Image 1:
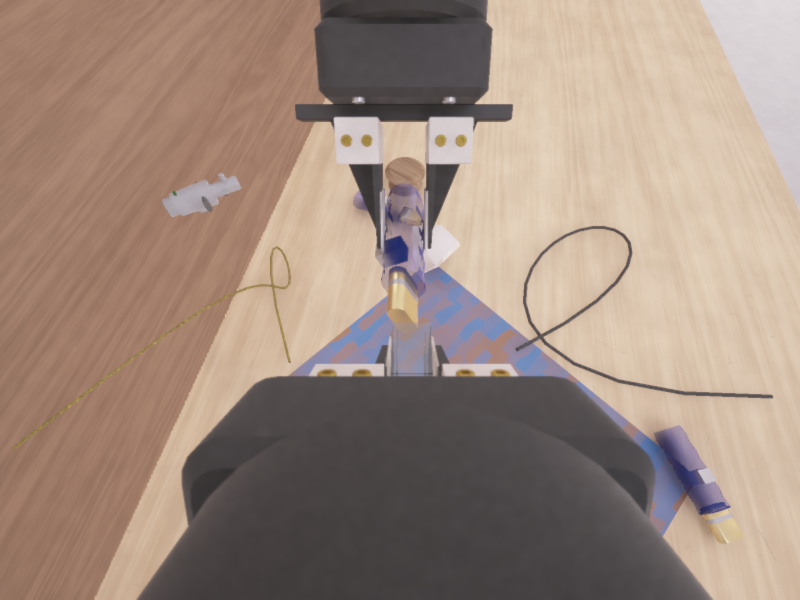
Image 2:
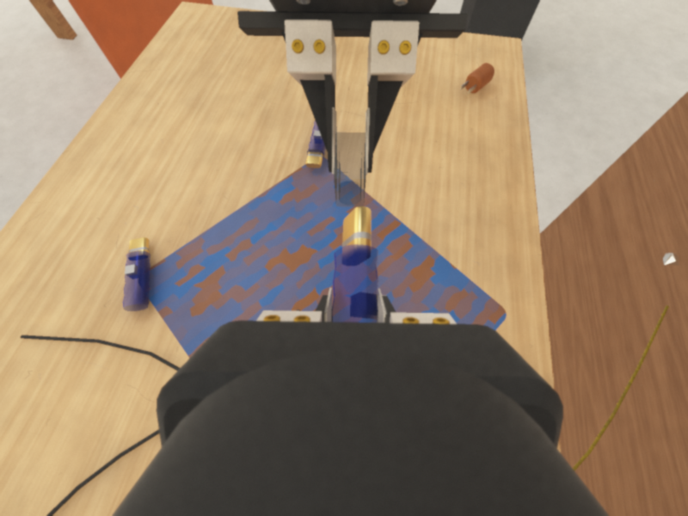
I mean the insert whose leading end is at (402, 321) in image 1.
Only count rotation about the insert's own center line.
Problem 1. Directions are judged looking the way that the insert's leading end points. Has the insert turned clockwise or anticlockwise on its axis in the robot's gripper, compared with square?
Clockwise
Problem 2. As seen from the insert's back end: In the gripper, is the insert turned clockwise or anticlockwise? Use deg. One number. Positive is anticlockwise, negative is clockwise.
-25
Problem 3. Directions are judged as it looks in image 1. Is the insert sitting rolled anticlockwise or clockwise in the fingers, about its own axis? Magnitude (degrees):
Anticlockwise, 25°
